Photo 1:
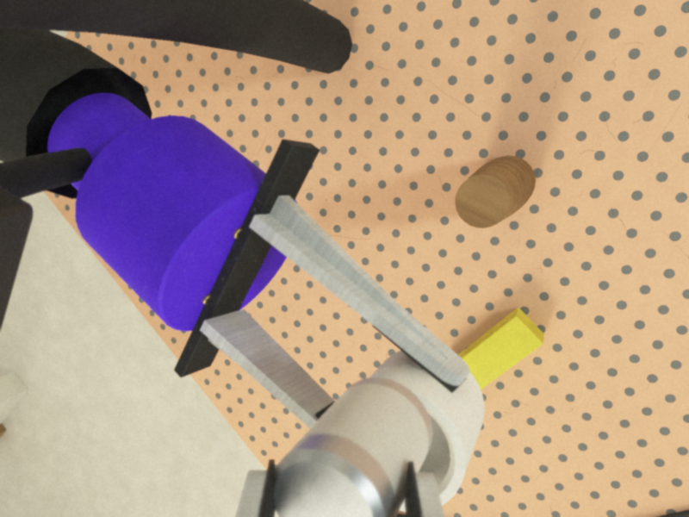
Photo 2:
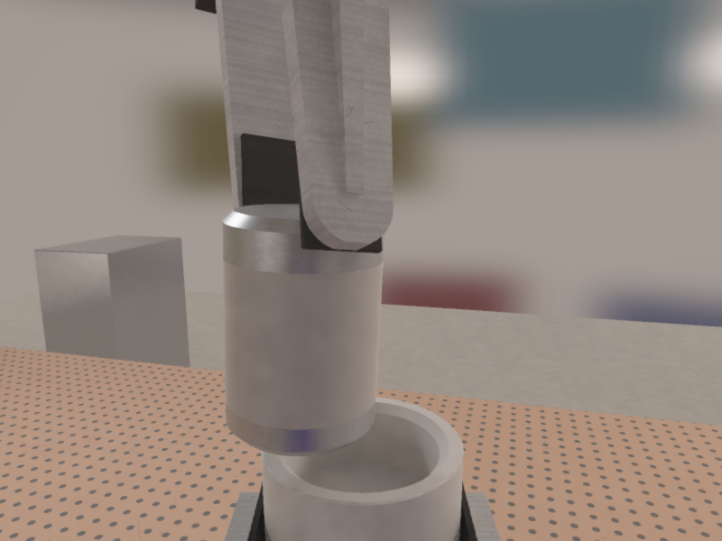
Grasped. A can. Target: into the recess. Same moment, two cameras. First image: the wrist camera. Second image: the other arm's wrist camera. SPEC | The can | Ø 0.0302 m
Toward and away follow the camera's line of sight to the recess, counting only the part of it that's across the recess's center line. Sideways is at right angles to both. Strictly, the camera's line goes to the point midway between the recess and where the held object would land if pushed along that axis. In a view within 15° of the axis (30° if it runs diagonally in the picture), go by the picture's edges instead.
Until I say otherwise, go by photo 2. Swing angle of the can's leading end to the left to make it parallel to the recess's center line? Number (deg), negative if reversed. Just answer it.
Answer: -2
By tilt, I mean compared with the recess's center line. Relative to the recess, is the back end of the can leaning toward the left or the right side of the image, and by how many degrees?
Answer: Toward the right side, 2 degrees
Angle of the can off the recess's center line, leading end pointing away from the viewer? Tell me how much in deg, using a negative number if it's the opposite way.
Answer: 0
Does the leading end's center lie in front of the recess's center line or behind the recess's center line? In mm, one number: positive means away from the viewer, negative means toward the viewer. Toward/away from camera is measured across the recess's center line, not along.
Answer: -7.5
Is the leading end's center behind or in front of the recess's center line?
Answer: In front
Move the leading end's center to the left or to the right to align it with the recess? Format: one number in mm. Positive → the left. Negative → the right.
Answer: -13.1
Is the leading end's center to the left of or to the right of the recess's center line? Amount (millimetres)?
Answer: 13.1 mm left
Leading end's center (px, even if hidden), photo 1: (386, 420)
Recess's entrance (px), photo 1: (396, 450)
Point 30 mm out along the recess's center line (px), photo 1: (362, 506)
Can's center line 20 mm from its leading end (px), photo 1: (360, 456)
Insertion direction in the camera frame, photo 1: [0.40, -0.19, 0.90]
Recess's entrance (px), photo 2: (362, 440)
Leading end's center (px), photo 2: (301, 421)
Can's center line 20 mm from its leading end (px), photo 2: (302, 329)
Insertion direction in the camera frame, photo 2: [0.00, 0.97, 0.23]
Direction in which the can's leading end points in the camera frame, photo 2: [-0.04, 0.97, 0.23]
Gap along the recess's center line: 9.0 mm
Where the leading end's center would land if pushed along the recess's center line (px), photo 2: (302, 460)
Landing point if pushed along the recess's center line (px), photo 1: (395, 407)
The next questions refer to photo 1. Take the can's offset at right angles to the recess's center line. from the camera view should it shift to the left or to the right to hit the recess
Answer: to the right
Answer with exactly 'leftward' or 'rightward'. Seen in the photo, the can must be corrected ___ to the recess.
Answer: rightward
